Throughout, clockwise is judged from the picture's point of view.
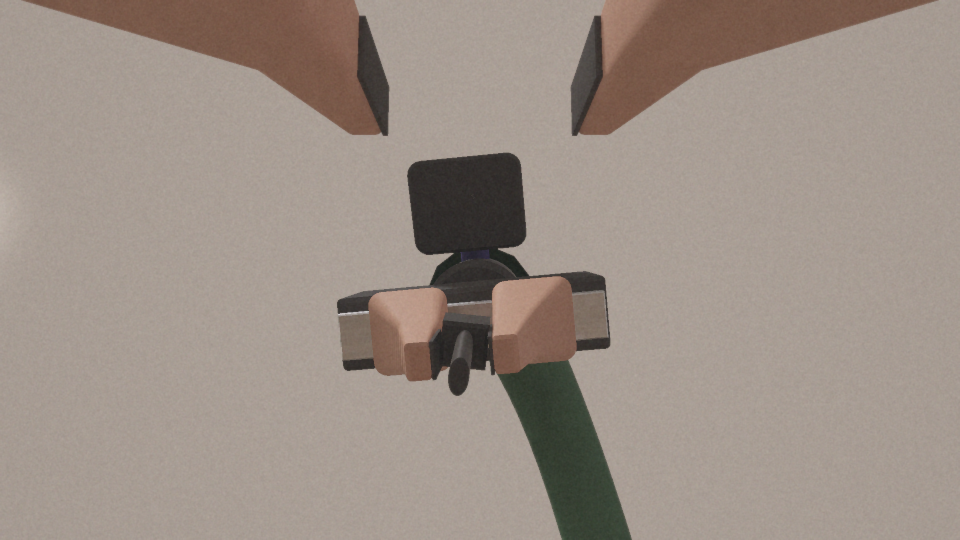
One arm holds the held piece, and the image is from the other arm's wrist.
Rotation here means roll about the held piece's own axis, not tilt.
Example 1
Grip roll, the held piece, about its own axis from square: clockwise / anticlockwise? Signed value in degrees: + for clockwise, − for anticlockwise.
+11
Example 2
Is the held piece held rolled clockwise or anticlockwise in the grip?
Clockwise
